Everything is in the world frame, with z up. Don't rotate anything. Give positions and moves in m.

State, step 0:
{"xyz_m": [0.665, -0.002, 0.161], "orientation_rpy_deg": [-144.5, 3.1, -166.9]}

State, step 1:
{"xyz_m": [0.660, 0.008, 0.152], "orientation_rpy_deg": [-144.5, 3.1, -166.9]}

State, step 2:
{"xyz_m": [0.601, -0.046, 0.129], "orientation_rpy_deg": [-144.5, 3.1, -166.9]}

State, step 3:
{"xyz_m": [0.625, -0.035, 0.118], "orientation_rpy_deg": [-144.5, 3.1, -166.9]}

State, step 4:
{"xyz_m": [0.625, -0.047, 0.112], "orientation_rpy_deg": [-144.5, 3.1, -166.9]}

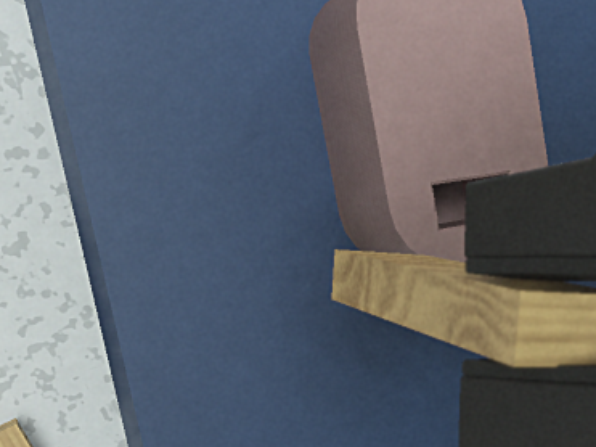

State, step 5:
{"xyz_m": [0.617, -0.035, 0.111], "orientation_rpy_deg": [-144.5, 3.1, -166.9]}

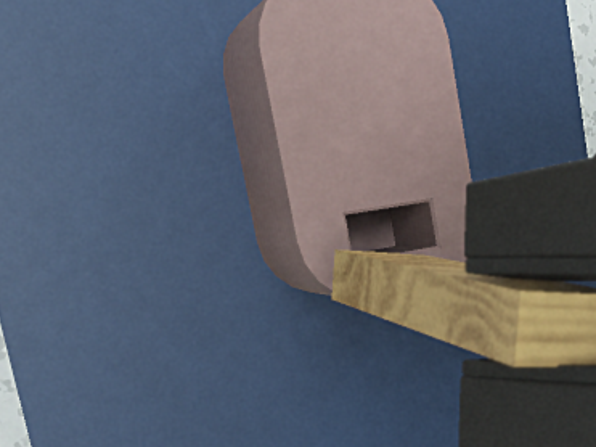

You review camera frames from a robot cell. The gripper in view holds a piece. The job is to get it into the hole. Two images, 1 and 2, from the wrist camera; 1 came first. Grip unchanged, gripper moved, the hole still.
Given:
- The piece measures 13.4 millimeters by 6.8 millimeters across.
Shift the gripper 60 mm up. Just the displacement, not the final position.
[0.000, 0.000, 0.060]
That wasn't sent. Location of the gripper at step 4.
[0.625, -0.047, 0.112]
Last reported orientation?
[-144.5, 3.1, -166.9]
